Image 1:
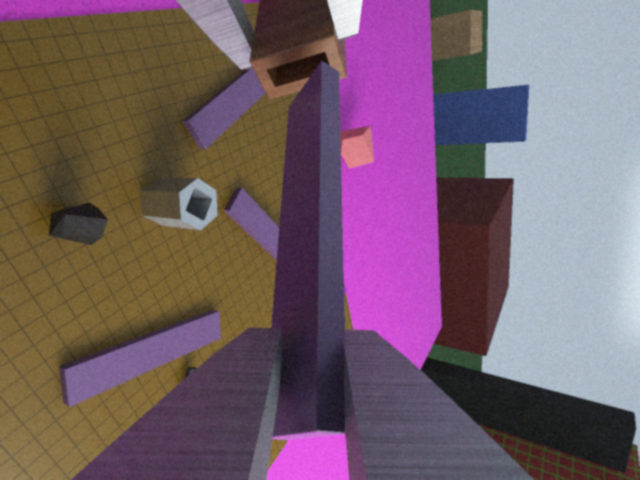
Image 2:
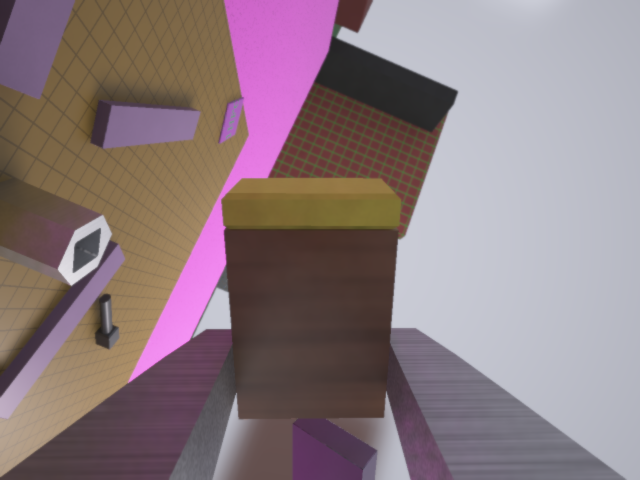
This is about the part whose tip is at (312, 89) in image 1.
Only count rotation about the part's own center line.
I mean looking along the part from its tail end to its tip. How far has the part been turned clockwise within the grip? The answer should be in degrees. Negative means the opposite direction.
32
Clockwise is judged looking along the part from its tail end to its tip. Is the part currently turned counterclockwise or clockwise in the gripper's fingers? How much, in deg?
clockwise, 32°
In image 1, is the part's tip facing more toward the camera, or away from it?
away
